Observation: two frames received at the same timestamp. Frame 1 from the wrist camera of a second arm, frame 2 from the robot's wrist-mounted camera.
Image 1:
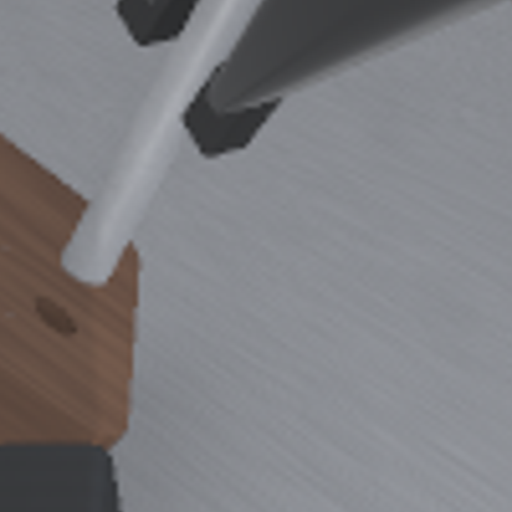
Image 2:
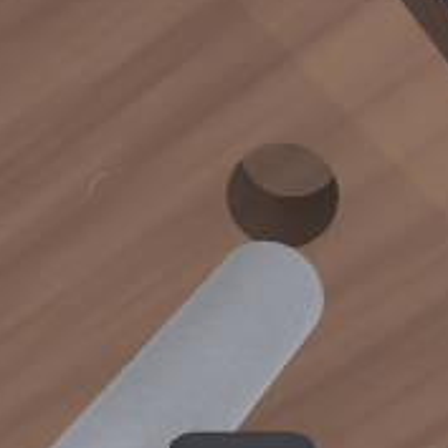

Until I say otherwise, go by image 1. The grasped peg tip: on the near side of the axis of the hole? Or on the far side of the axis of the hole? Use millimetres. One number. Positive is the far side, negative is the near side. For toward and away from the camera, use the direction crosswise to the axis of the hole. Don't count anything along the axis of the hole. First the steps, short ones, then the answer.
Image 1: tip at [81, 272], hole at [55, 316]
Image 2: tip at [272, 290], hole at [282, 196]
Let g be the gap along the axis, d the offset away from image 1's camera, and s the offset to the right in image 1
s ≈ -1.7 mm
In image 1 it looks 8.0 mm out along the axis: 0.91 g + 0.41 d = 8.0
In image 2 it looks 7.1 mm out along the axis: 0.28 g - 0.83 d - 0.48 s = 7.1
Solving: g = 10.6 mm, d = -4.0 mm
=> -4.0
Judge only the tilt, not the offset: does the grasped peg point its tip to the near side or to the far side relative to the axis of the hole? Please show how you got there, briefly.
If it were straight, the grasped peg would be seen about 67° from end-on
It's seen about 70° from end-on
Its back end leans 70 - 67 = 3° to the far side, so its tip points to the near side
=> Near side
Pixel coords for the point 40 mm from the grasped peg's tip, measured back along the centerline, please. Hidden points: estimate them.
[197, 60]
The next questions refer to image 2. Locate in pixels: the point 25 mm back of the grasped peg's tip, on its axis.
[156, 428]
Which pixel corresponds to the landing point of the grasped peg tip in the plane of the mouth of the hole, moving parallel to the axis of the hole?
[279, 247]
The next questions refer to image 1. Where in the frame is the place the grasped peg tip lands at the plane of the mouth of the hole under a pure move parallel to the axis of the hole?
[40, 316]
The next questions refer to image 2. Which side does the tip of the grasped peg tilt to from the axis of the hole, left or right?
Right
